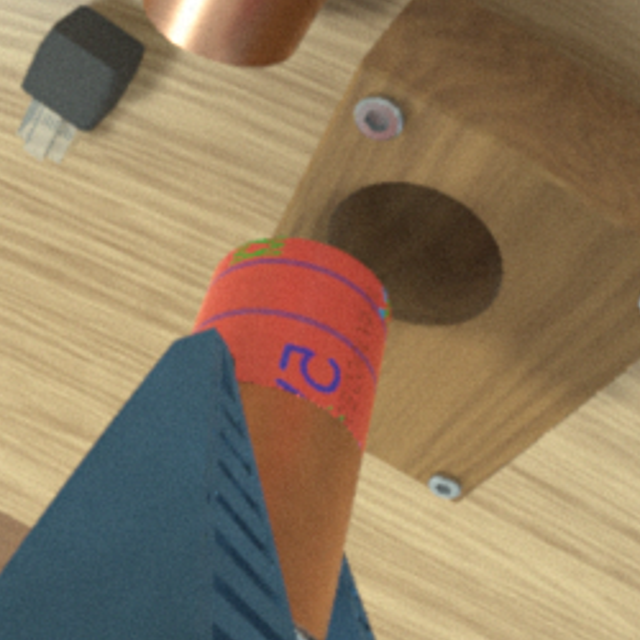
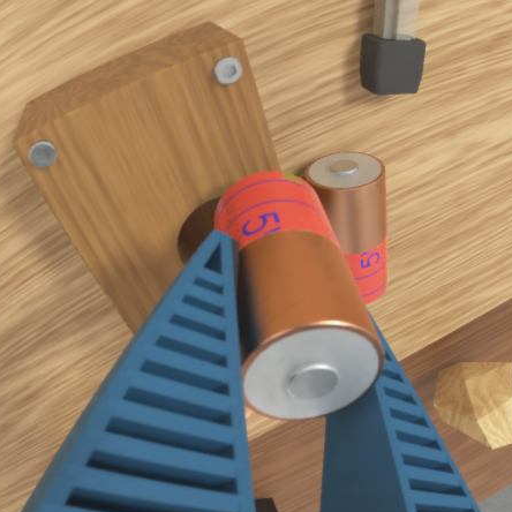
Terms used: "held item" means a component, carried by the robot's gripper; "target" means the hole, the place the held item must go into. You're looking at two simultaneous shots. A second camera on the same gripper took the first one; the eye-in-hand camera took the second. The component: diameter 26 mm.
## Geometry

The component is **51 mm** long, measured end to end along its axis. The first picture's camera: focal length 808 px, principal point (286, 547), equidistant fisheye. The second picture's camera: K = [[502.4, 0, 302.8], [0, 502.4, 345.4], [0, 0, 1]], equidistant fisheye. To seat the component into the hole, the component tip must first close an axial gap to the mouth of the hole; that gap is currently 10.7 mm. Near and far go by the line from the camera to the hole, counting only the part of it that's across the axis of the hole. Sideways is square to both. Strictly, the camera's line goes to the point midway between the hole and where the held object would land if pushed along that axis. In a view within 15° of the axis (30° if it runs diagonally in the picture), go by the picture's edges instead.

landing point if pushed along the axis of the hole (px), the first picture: (326, 256)
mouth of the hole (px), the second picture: (226, 239)
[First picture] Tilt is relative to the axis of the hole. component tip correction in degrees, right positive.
10
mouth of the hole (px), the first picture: (413, 258)
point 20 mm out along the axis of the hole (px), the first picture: (370, 351)
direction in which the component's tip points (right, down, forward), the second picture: [-0.20, -0.73, 0.66]
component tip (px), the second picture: (268, 217)
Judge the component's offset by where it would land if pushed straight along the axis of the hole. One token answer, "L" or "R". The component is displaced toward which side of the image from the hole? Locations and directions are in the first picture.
L
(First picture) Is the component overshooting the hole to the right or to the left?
left
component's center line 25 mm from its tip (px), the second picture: (286, 283)
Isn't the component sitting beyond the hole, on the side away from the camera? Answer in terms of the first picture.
Yes
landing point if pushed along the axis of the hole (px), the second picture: (254, 198)
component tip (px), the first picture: (300, 301)
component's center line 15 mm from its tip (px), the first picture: (277, 383)
